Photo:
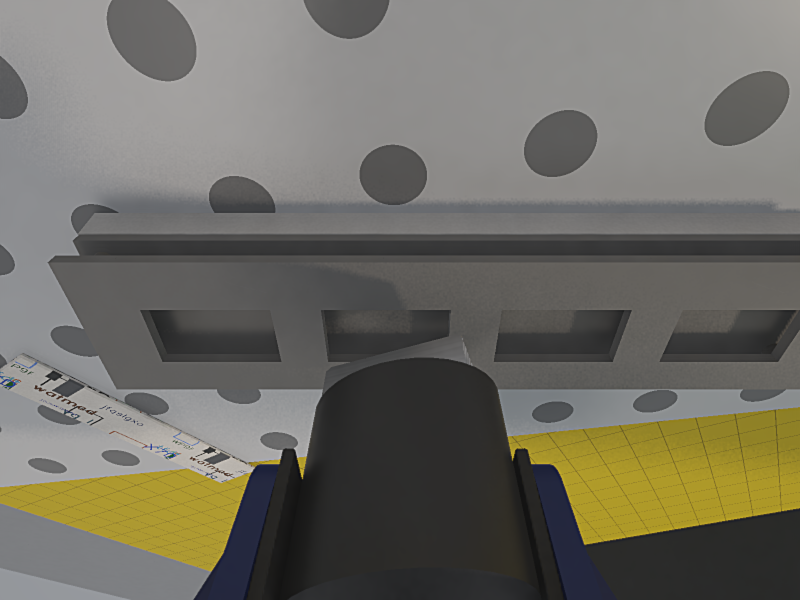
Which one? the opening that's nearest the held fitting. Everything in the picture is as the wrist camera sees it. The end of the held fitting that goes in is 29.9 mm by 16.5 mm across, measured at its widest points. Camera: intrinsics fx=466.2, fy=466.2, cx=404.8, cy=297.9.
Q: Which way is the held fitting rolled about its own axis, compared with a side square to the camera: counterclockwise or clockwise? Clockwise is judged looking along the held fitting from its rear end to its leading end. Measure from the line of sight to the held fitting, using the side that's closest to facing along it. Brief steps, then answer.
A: Across its leading end, its midline runs from [345, 390] to [467, 360]
Square to the camera, that would run from [340, 375] to [469, 375]
So it's rolled about 20° counterclockwise
=> counterclockwise

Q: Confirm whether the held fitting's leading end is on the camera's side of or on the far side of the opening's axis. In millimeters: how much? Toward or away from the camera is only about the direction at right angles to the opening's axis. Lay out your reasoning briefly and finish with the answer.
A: Leading end at [405, 375], opening at [386, 337]
Gap along the axis ≈ 13.4 mm
Pushed straight in, it lands at [405, 335]
Its miss has a component of 2.5 px towards the camera
Scale that way ≈ 3.09 px/mm
Offset = 2.5 / 3.09 = 0.8 mm
=> 0.8 mm to the camera's side

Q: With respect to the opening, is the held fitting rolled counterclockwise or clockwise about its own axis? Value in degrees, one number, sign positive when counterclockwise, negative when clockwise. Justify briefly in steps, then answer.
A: Across its leading end, its midline runs from [345, 390] to [467, 360]
Matched to the opening, that would run from [340, 375] to [469, 375]
So it's rolled about 20° counterclockwise
=> 20

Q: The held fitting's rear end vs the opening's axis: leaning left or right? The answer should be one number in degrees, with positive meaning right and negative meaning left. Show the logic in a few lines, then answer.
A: Leading end at [405, 375]
30 mm back along its center line: [405, 506]
If it were straight, that would be at [405, 506]
The difference has a component of 0.2 px right
At about 5.94 px/mm, that's 0.2 / 5.94 = 0.0 mm
Its rear end leans asin(0.0 / 30) = 0° that way
=> 0

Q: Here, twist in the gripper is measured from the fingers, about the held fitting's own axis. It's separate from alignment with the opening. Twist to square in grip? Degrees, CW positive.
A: +20°

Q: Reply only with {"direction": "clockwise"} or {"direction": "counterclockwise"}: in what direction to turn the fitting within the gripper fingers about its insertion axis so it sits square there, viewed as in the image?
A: {"direction": "clockwise"}
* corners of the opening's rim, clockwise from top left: [320, 310], [451, 310], [447, 362], [328, 362]
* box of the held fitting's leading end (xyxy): [331, 334, 476, 411]
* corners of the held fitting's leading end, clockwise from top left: [331, 367], [457, 334], [476, 383], [359, 411]
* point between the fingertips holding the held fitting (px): [405, 473]
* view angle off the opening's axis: 42 degrees
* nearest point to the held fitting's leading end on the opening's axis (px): [384, 377]
